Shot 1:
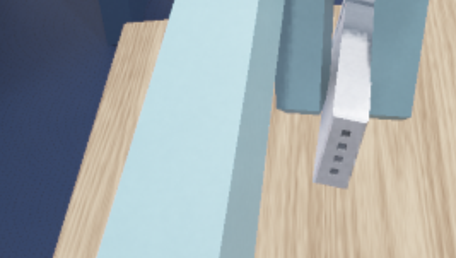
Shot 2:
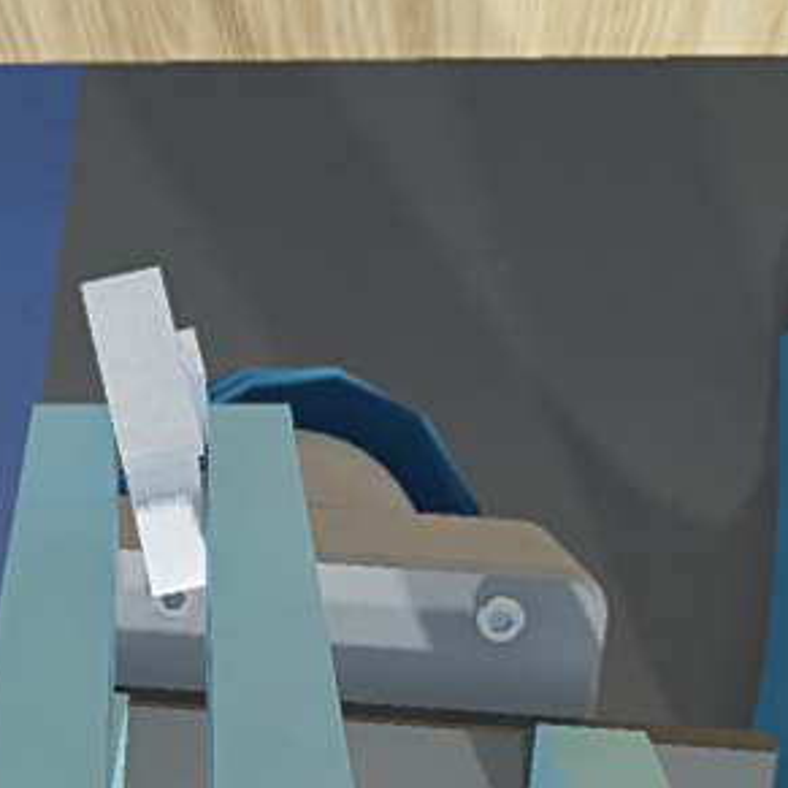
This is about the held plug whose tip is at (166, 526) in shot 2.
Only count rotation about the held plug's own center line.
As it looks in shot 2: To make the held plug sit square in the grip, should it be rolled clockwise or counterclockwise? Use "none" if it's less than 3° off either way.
Clockwise
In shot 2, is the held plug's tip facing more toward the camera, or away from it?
Away
